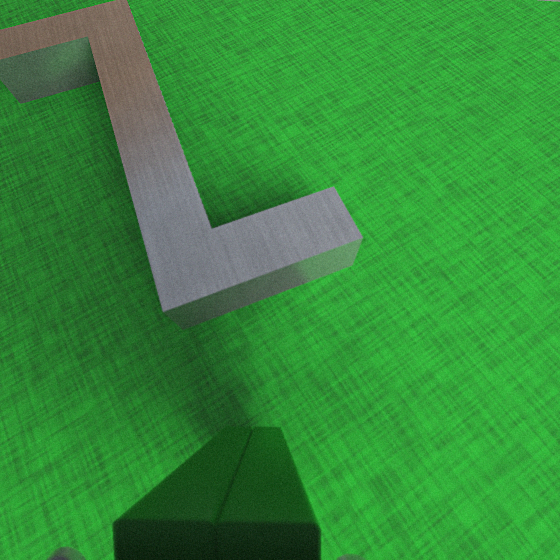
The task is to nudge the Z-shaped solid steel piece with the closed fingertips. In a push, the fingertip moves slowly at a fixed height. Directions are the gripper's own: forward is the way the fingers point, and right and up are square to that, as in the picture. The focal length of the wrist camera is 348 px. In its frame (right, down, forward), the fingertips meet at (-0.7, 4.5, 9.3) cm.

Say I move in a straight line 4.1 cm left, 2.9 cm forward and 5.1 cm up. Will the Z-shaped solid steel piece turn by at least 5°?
Yes.
